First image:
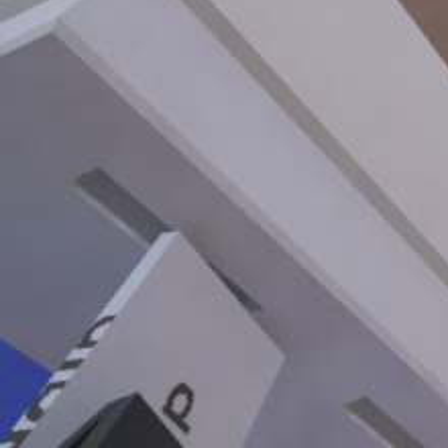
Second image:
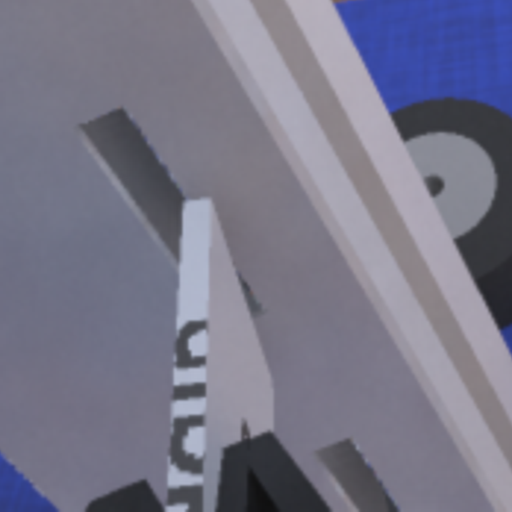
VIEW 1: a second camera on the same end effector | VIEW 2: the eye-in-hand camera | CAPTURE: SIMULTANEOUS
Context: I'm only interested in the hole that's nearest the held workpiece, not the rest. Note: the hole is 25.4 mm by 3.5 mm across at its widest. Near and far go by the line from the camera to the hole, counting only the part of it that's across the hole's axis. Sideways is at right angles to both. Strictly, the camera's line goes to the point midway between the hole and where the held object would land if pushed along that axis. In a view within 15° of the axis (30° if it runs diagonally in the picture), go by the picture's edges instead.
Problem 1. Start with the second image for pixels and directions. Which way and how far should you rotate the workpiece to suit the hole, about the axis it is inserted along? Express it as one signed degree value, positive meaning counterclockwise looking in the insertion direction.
+11.6°

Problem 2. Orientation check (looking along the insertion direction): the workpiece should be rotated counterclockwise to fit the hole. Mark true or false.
True

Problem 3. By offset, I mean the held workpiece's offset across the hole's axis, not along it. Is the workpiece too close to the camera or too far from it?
Too far

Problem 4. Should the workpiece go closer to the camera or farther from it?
Closer

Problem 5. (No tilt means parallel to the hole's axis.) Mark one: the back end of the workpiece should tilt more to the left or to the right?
right

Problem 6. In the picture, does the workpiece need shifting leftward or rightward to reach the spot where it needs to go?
It needs shifting leftward.

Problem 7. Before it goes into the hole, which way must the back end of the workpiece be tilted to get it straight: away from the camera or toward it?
The back end must be tilted 2.8° toward the camera.

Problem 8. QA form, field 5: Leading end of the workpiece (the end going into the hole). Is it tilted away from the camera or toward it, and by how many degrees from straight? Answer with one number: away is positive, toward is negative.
-2.8°

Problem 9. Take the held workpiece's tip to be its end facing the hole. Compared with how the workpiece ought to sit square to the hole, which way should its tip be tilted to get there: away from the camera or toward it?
Away from the camera
